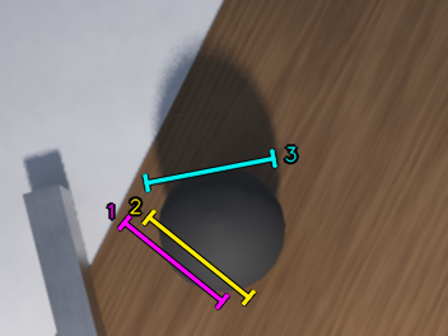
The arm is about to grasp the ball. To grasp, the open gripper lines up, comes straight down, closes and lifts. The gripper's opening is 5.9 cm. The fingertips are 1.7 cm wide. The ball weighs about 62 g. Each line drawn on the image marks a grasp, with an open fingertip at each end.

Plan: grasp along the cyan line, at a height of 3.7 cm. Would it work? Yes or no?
No
